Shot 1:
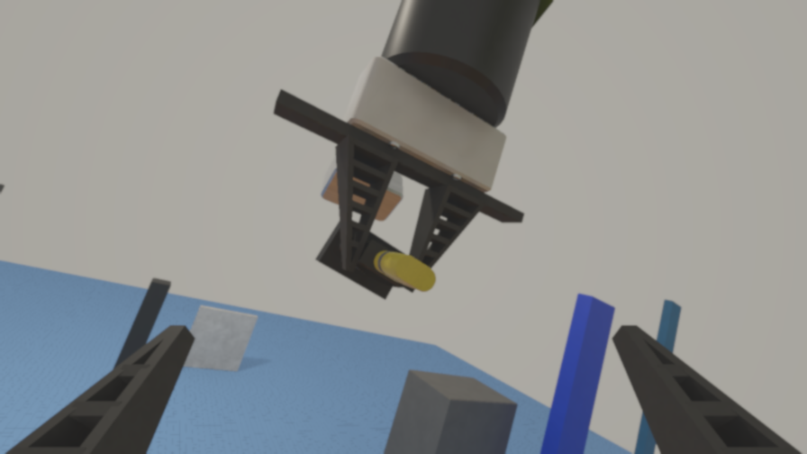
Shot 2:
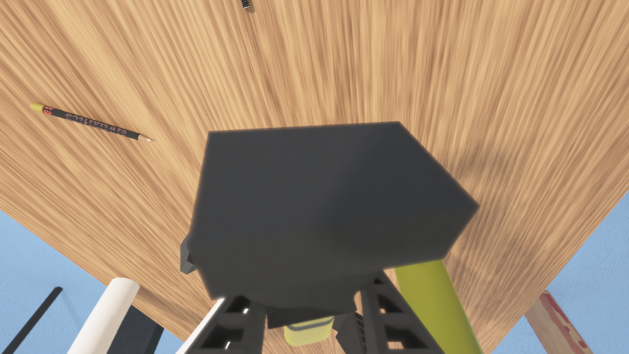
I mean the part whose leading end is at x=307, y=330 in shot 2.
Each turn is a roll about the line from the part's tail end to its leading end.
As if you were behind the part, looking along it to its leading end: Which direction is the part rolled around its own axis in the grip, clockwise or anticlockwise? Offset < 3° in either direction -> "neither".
Anticlockwise
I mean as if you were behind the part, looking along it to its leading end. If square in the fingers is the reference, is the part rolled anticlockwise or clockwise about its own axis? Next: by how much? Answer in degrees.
12° anticlockwise
